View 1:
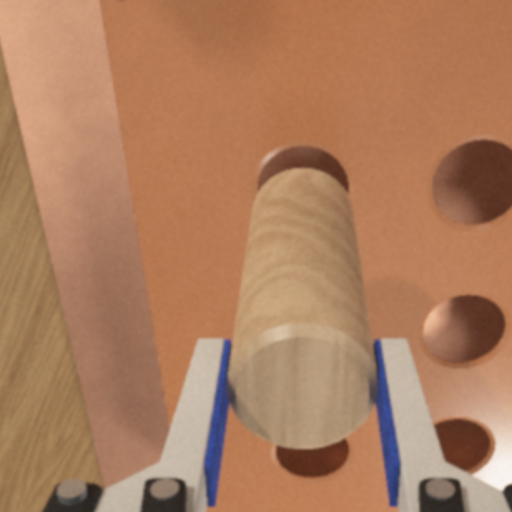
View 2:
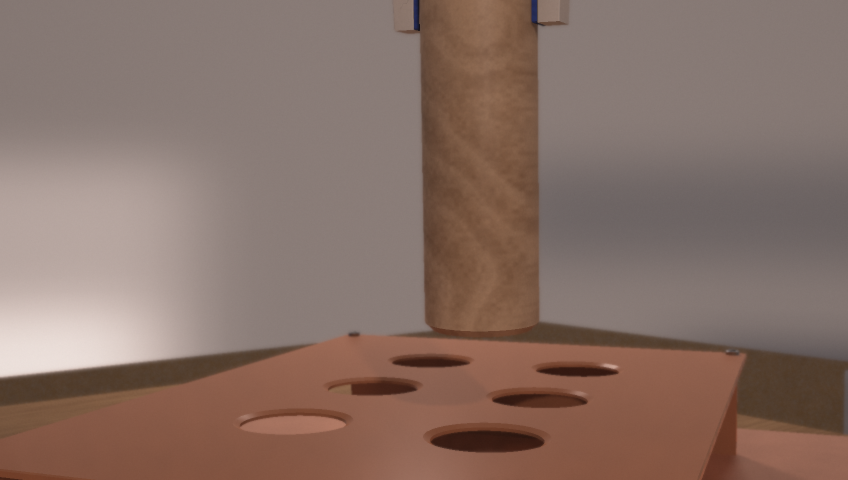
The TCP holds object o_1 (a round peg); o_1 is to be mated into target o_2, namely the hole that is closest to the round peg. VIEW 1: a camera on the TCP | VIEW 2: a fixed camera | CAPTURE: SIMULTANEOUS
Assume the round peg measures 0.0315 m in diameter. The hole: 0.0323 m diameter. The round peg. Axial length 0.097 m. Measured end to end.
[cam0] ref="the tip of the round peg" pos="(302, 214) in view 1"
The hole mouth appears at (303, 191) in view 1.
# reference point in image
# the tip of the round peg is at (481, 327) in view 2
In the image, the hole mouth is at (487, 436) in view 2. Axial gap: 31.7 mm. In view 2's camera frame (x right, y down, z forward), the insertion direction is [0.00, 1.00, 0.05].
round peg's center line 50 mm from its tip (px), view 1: (302, 288)
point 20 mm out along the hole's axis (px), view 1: (303, 216)
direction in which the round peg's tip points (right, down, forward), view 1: [0.00, -0.50, 0.87]
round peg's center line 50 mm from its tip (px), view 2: (479, 145)
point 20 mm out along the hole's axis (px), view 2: (487, 366)
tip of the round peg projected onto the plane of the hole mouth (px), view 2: (481, 441)
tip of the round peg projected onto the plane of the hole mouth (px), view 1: (301, 174)
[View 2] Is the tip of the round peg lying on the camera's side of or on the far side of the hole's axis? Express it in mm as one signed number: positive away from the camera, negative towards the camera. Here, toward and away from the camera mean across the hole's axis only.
-5.9
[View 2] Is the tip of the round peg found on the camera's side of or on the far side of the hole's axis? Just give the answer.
camera's side
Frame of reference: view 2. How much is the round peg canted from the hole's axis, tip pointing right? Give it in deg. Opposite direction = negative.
+1
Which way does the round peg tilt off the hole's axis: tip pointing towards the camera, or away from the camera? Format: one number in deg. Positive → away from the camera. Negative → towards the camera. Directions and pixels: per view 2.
+3
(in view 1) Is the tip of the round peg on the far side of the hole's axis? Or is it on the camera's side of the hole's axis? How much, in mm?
camera's side, 6.1 mm
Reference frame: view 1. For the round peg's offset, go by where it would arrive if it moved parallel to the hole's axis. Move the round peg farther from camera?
Yes
